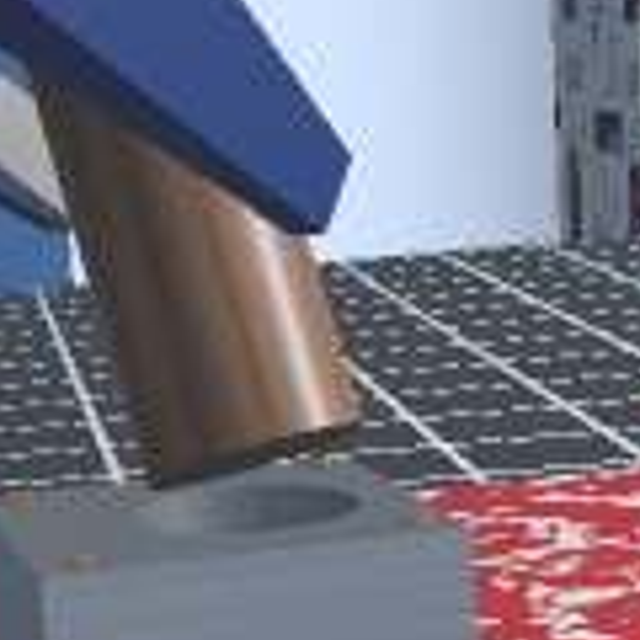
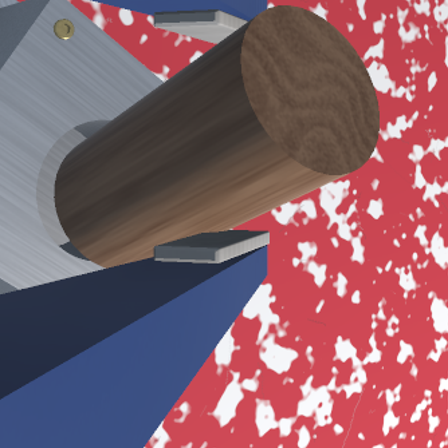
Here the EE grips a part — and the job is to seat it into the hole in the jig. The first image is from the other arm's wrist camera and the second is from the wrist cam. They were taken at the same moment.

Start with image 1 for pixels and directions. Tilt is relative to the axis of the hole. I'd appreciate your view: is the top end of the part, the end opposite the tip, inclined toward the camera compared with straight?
No

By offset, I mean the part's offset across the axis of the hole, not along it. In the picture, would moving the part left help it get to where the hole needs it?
Yes

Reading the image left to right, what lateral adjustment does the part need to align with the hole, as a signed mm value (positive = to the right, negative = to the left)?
-1.5 mm

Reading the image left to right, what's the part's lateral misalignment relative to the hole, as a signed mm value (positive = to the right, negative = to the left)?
+1.5 mm

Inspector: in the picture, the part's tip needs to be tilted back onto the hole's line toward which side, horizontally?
Left

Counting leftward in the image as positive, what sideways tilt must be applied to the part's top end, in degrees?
-13°

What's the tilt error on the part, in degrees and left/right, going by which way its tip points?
13° right

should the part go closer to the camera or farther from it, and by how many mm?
farther from the camera, 1.5 mm
